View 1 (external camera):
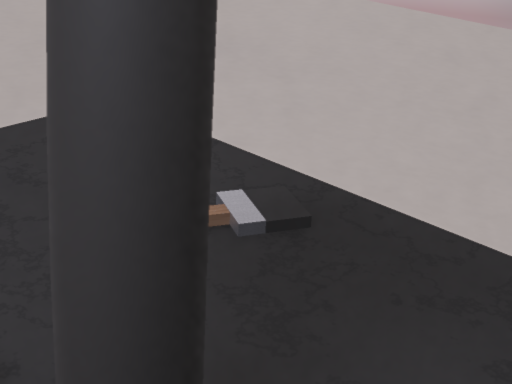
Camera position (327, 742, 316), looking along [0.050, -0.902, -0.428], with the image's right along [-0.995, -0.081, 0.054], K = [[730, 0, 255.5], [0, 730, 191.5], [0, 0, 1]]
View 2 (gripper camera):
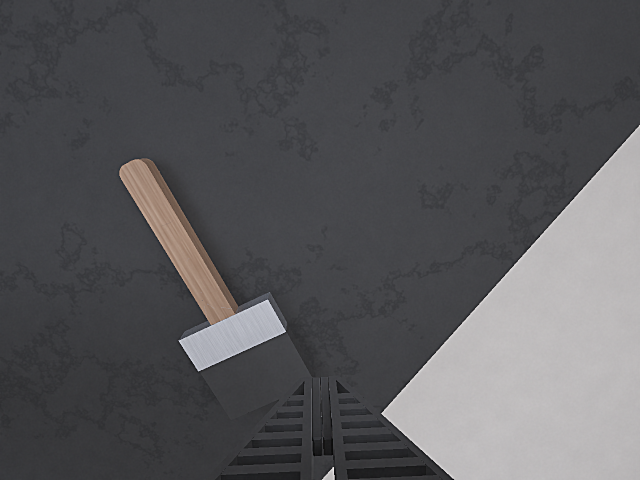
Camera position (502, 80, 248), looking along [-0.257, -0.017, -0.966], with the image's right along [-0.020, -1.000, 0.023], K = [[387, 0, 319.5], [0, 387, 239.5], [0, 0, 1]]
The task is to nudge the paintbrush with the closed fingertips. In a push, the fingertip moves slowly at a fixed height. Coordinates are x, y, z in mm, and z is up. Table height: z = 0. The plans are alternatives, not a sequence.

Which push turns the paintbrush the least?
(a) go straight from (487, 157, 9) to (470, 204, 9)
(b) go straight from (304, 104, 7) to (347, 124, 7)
(b)

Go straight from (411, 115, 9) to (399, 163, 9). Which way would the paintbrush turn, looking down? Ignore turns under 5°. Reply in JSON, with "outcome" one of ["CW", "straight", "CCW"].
{"outcome": "CCW"}

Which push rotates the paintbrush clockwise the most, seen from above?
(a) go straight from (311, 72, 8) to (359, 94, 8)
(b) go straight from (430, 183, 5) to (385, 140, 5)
(b)

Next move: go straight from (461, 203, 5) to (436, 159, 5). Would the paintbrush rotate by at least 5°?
Yes.

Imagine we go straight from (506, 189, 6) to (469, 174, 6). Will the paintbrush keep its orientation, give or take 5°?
Yes.

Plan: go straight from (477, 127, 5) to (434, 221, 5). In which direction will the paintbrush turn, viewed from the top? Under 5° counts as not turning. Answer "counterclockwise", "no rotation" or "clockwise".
counterclockwise

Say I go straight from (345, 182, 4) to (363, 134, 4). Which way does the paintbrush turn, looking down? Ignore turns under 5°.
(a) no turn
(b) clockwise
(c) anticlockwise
c
